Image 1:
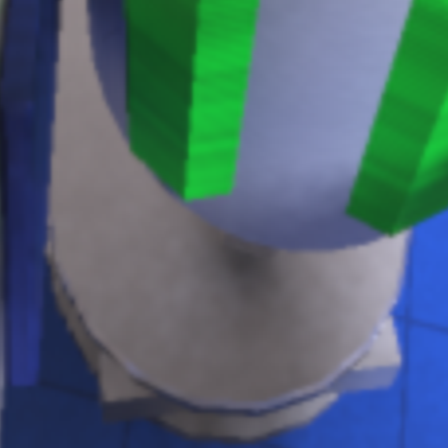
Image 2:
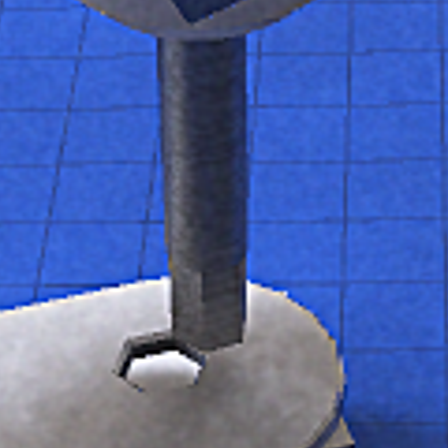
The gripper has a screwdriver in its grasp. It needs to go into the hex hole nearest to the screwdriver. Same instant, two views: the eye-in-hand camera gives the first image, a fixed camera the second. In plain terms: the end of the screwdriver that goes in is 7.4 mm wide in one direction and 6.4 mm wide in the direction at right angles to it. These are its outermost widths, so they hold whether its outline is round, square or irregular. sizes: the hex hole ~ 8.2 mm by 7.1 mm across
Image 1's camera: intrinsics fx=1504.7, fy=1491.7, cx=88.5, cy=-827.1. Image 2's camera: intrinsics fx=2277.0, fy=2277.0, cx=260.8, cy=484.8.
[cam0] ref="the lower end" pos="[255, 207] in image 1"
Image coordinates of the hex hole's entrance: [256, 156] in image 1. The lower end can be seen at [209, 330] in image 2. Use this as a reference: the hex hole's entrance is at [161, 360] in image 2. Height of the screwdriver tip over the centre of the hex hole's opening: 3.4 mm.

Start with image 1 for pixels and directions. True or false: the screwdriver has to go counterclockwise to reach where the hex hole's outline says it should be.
False.

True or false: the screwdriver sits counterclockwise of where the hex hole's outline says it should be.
True.

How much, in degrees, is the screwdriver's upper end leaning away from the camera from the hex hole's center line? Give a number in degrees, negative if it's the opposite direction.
-3

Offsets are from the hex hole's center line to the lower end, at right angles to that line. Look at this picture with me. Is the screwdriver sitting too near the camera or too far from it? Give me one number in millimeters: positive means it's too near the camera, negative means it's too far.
+4.6 mm

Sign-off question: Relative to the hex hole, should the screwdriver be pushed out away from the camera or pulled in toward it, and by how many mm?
Out away from the camera, 4.6 mm

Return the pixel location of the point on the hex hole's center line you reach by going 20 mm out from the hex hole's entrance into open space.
[278, 59]

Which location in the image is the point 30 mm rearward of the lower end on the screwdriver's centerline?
[279, 72]

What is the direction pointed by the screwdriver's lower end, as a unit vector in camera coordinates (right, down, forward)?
[0.02, 0.75, 0.66]

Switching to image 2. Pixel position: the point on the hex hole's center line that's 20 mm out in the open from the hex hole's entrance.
[143, 185]

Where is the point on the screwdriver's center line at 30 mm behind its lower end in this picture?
[201, 54]

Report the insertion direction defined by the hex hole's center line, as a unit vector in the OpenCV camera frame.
[0.05, 0.72, 0.70]

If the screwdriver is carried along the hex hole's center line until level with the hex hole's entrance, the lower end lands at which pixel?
[211, 358]

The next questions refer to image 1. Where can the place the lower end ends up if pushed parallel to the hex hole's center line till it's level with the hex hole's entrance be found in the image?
[251, 222]
